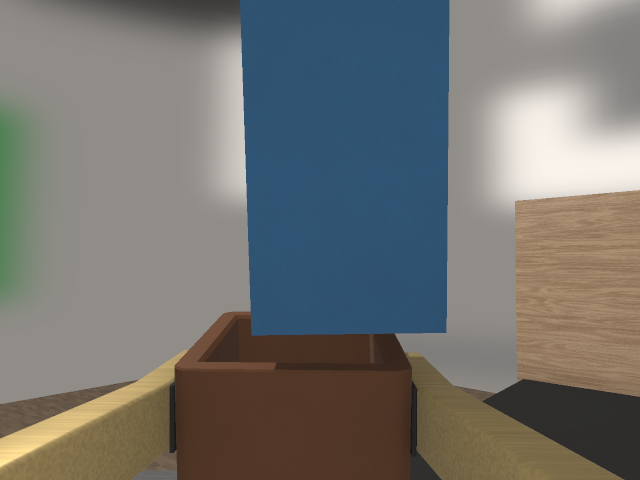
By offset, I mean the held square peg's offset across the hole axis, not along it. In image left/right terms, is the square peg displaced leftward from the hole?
No
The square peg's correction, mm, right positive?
-11.8 mm
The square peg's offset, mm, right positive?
11.8 mm
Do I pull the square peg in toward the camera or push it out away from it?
Push it out away from the camera, 6.5 mm.
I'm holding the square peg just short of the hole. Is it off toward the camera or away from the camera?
It's off toward the camera.
